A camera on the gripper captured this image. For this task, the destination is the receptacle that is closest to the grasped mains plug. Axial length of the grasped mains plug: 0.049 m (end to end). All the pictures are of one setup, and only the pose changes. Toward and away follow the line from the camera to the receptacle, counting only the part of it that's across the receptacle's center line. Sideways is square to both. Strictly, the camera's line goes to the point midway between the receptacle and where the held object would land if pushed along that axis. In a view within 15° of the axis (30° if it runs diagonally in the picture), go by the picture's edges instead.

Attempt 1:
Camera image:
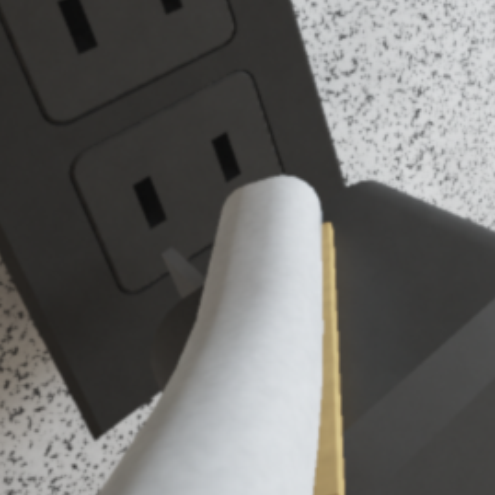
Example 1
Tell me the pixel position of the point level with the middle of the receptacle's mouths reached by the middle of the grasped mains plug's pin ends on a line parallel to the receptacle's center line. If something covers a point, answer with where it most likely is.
(179, 209)
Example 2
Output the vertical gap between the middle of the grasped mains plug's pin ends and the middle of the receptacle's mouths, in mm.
12 mm

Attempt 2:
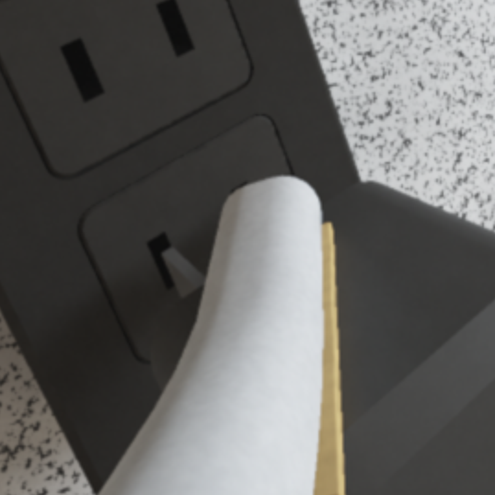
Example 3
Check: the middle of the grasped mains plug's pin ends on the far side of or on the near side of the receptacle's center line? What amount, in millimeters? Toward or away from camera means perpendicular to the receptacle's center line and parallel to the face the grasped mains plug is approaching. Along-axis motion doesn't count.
0 mm
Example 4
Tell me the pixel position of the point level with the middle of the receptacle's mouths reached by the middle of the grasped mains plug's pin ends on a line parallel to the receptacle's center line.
(208, 234)
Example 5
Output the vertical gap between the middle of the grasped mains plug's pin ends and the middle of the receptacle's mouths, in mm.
3 mm

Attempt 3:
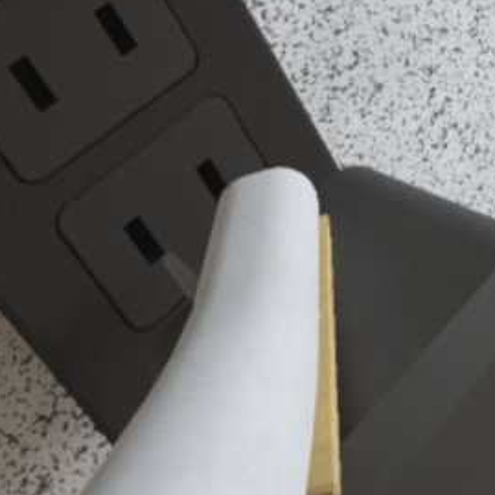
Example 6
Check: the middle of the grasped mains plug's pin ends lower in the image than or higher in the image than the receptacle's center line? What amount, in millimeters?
0 mm
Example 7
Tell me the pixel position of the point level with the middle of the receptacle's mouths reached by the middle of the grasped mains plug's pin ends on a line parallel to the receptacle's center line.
(180, 209)
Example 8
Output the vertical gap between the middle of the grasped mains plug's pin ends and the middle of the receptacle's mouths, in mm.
13 mm

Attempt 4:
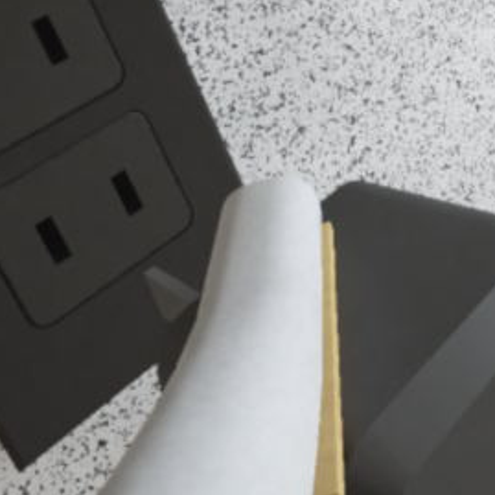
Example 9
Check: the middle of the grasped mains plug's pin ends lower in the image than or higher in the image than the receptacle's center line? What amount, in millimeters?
Higher, 1 mm
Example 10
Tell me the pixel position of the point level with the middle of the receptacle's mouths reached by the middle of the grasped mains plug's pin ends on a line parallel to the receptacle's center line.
(122, 204)
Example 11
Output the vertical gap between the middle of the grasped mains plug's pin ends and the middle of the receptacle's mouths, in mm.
28 mm

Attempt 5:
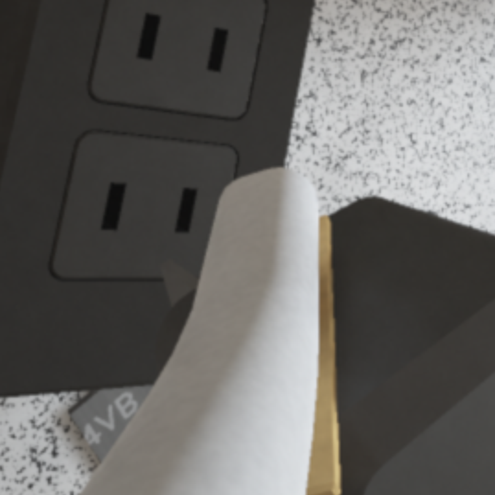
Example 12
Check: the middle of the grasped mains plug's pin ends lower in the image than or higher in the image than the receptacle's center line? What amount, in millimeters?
Higher, 1 mm
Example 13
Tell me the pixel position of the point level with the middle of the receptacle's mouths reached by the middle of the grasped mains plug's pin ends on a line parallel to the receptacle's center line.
(139, 205)
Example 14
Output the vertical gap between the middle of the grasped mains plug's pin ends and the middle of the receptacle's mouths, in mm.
29 mm

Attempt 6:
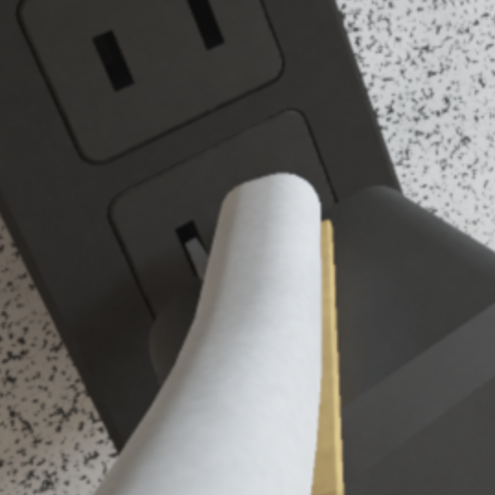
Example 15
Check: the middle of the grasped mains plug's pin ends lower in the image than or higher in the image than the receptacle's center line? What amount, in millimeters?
0 mm
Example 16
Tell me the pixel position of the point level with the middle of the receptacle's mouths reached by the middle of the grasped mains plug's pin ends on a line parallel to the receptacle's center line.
(235, 227)
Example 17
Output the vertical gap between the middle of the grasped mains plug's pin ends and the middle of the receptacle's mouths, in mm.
3 mm

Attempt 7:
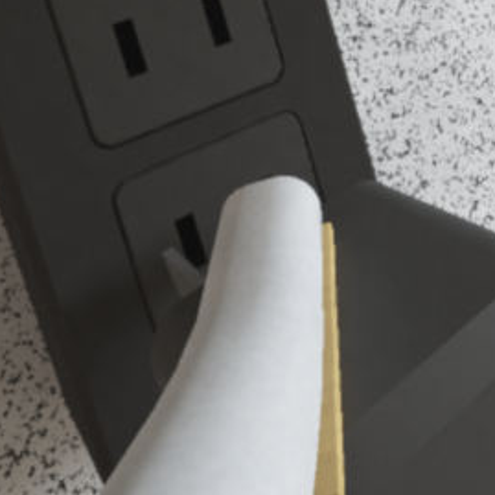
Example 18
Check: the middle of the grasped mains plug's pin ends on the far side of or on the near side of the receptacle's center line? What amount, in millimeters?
Near side, 3 mm
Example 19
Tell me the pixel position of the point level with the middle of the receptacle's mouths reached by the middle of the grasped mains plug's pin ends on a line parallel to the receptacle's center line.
(203, 232)
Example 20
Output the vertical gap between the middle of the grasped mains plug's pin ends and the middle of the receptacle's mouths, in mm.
5 mm

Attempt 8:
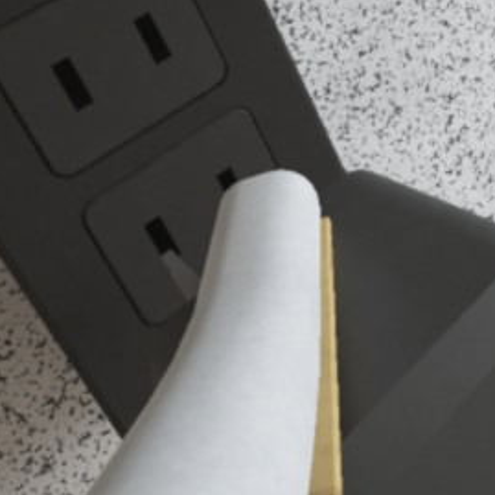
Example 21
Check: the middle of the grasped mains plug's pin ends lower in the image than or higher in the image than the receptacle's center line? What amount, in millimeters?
Higher, 3 mm
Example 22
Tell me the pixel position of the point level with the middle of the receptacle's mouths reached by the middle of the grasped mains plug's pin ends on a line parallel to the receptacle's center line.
(176, 199)
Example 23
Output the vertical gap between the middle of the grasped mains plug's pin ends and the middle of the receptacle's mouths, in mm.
17 mm
